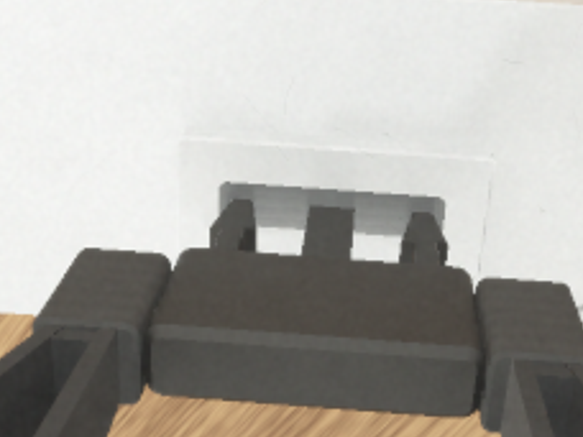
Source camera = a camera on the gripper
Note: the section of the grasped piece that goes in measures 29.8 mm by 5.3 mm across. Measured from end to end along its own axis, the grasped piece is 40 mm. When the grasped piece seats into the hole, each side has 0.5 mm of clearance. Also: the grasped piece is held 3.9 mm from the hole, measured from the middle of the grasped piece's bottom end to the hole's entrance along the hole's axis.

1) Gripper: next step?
It's lined up and straight, so slide it straight in.
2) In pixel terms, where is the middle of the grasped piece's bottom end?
[331, 224]
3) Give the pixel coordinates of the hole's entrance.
[331, 210]
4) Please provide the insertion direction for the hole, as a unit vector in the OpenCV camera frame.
[0.05, -0.47, 0.88]
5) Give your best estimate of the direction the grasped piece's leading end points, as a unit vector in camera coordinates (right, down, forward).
[0.05, -0.47, 0.88]
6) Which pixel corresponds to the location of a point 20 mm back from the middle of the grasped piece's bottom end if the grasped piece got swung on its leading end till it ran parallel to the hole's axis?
[323, 289]
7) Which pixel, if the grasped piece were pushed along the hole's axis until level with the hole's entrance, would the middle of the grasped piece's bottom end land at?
[332, 213]
